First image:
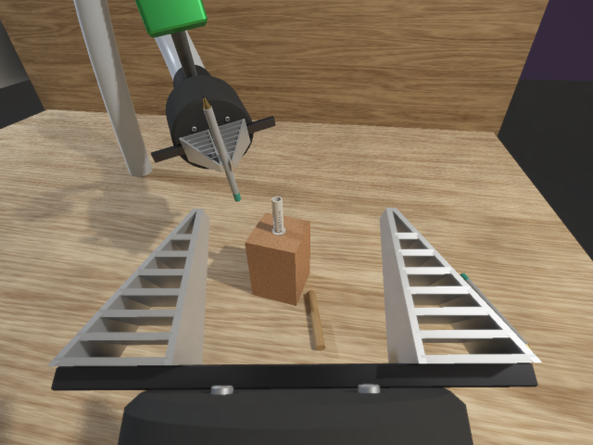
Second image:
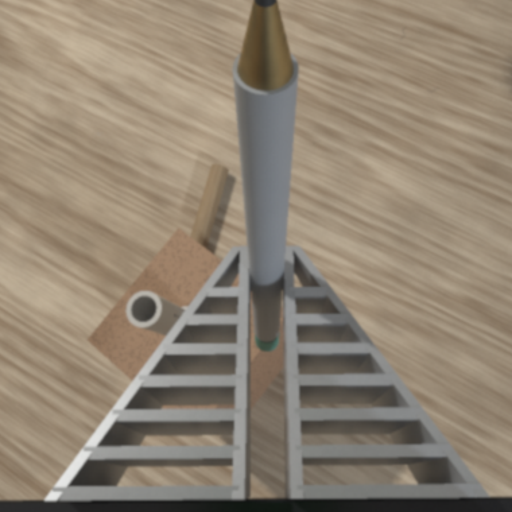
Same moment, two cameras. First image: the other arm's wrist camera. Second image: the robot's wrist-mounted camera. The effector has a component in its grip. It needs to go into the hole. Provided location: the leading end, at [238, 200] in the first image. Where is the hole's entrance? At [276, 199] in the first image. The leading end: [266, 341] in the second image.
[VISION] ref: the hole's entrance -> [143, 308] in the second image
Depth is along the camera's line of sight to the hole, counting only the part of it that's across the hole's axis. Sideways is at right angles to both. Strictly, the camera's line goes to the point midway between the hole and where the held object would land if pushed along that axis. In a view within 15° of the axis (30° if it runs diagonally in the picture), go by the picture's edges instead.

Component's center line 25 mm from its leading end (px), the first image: [232, 182]
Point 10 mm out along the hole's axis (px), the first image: [276, 191]
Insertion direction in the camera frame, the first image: [0.02, 0.79, 0.61]
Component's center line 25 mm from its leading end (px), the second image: [266, 313]
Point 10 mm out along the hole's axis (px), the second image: [130, 303]
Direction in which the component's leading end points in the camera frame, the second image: [0.00, 0.40, 0.92]
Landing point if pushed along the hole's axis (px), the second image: [267, 341]
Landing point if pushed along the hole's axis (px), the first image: [238, 201]
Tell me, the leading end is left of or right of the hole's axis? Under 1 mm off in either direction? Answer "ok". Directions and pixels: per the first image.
Left
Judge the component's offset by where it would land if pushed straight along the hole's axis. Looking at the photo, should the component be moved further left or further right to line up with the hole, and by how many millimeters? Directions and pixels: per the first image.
Further right, 40.5 mm
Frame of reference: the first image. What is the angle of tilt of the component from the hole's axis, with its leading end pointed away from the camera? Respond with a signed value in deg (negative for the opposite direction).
+11
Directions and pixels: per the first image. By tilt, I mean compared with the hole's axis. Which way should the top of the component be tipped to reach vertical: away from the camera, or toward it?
away
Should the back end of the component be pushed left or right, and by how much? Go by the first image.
Right, 6°
